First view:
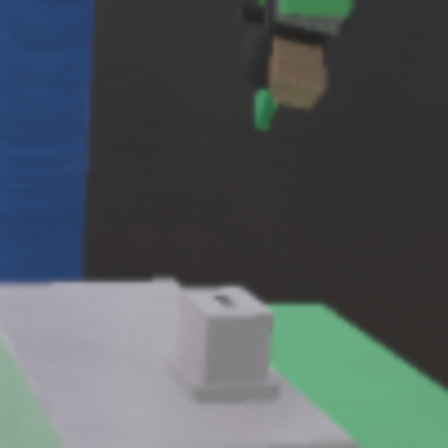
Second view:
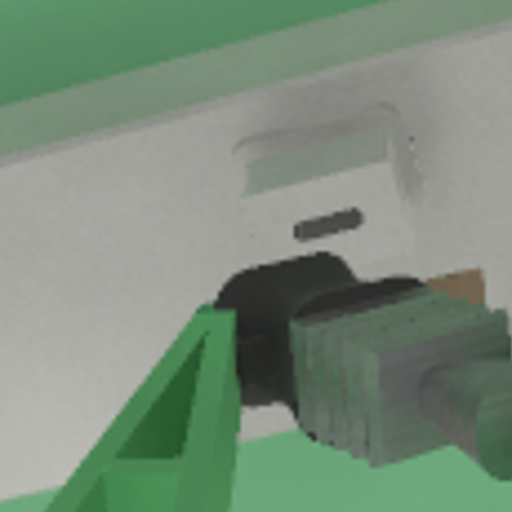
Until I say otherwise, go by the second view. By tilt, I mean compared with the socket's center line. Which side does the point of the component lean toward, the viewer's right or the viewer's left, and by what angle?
The viewer's left, 31.4°

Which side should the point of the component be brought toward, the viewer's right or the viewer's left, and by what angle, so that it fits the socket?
The viewer's right, 31.4°

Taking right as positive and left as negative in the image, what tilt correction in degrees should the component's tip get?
31.4°

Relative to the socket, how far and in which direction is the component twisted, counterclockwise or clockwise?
It's twisted 14.0° clockwise.

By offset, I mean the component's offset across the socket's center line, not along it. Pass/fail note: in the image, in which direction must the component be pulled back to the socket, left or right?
Right

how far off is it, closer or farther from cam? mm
closer, 3.1 mm

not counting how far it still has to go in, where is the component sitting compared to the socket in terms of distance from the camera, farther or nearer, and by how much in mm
nearer, 3.1 mm

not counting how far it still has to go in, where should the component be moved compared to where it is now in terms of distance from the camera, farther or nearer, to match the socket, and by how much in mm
farther, 3.1 mm

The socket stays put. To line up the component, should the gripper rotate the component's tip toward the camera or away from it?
Rotate the tip 16.2° toward the camera.

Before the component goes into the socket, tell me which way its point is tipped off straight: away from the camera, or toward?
Away
